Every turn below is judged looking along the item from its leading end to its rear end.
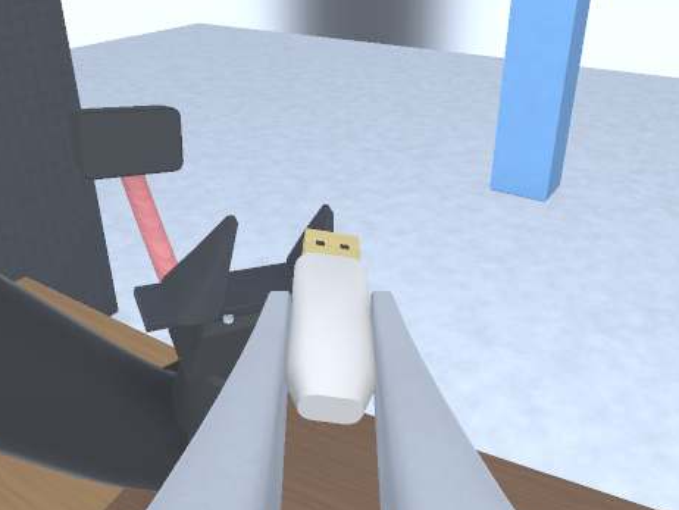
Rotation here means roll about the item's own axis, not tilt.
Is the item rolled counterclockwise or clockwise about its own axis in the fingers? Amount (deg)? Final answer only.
10° counterclockwise

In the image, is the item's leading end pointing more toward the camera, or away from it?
away

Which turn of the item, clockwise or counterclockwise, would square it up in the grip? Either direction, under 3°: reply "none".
clockwise
